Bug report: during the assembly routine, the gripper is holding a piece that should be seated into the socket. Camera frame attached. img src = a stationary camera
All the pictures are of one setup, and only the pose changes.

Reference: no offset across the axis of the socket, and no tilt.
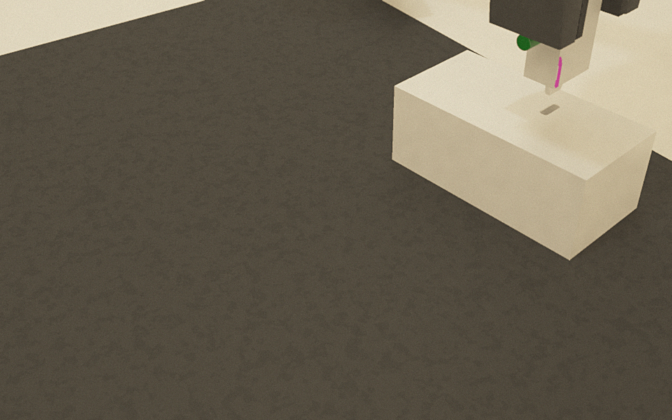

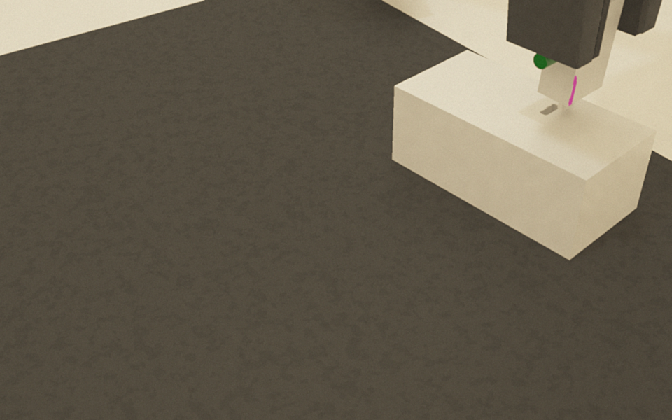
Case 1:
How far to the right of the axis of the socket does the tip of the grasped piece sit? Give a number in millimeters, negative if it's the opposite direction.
3.5

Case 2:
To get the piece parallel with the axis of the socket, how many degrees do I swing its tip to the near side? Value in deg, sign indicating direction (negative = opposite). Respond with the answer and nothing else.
1

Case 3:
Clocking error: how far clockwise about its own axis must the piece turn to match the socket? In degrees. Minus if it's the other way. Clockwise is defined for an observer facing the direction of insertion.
-1

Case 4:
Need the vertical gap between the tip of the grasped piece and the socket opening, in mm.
0.9

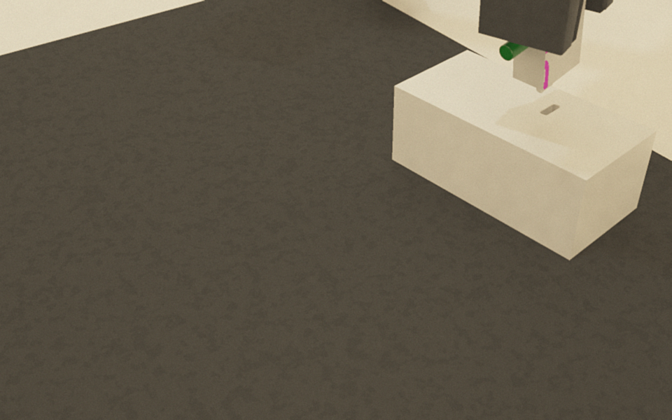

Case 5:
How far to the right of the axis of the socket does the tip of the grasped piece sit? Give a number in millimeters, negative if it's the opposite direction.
-1.9

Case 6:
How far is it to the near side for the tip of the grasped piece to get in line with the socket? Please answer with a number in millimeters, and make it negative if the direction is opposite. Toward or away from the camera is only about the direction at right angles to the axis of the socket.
-0.6

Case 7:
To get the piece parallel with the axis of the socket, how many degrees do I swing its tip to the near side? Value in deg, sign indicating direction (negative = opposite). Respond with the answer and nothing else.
8

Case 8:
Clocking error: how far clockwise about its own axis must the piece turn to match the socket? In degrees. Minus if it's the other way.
0

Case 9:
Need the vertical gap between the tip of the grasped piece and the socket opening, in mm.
5.8

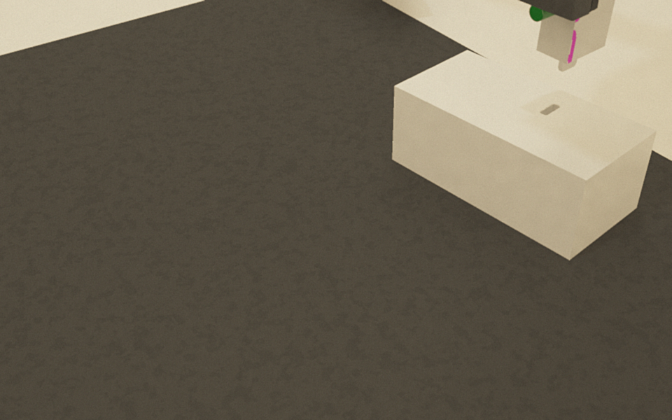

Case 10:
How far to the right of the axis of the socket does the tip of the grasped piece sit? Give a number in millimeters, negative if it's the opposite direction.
2.1

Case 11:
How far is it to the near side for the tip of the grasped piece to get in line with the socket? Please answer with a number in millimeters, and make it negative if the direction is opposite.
-1.0

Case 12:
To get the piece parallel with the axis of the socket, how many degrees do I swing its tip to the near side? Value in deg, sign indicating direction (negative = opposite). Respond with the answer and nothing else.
0

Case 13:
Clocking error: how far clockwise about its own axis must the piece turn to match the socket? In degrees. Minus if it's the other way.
-3

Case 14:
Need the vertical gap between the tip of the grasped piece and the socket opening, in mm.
11.8

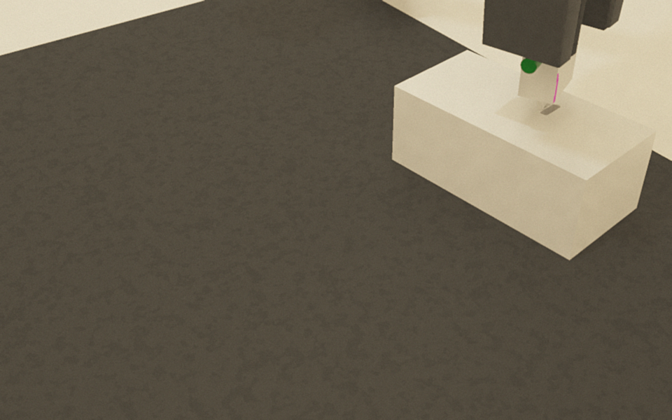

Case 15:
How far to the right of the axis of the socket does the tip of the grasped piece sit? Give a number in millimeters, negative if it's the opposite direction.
-1.9

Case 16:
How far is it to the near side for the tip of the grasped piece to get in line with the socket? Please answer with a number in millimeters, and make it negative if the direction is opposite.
1.2

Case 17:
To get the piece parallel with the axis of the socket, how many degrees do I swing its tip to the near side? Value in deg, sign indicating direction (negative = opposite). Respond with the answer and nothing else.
1

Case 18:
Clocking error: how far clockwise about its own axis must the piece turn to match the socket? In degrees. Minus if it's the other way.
16

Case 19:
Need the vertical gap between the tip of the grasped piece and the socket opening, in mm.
0.2
